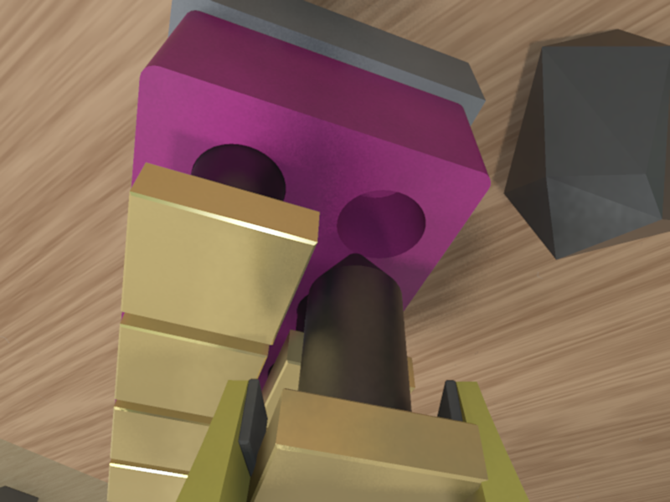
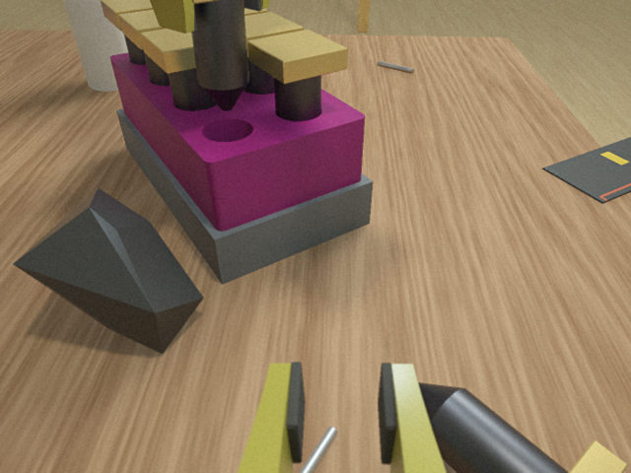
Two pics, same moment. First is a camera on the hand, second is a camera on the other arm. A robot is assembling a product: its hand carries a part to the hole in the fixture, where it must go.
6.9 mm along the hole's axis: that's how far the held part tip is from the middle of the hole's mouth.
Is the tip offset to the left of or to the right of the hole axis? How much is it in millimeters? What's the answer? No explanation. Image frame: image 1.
7.8 mm left
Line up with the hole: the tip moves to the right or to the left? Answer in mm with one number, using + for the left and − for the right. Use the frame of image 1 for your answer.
-7.8
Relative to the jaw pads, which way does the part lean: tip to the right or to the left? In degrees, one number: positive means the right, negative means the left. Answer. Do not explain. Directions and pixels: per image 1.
1.0
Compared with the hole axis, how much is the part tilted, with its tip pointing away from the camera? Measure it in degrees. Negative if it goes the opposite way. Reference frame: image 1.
0.6
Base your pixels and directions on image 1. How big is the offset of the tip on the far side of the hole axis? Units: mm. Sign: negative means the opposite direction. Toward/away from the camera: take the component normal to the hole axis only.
6.6
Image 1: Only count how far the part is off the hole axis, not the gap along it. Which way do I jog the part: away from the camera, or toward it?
toward
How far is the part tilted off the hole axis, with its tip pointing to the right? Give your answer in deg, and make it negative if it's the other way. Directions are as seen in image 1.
0.9
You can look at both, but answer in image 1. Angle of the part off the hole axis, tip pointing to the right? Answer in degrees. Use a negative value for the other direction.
0.9
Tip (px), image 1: [355, 260]
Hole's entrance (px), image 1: [381, 226]
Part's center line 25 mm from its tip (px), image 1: [354, 329]
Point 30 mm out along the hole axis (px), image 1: [386, 305]
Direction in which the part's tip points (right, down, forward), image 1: [0.04, -0.67, 0.74]
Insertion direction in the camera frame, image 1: [0.02, -0.68, 0.74]
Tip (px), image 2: [226, 108]
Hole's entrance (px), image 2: [227, 130]
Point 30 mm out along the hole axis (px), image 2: [220, 71]
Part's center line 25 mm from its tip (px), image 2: [221, 60]
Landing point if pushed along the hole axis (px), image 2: [228, 121]
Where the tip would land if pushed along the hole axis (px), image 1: [355, 244]
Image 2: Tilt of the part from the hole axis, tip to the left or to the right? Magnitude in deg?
1.1° left
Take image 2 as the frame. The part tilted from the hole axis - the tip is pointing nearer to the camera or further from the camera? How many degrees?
0.2° nearer
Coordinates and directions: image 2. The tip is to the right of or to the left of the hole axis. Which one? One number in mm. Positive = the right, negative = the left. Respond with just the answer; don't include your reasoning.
0.8
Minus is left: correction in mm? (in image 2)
-0.8 mm
